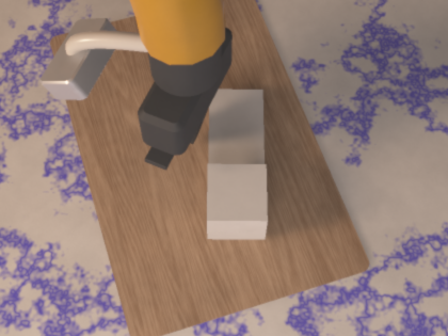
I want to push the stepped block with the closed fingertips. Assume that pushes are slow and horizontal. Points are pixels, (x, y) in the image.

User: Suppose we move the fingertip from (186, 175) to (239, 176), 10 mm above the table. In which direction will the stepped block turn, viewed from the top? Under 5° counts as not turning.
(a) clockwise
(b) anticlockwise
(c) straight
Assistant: c
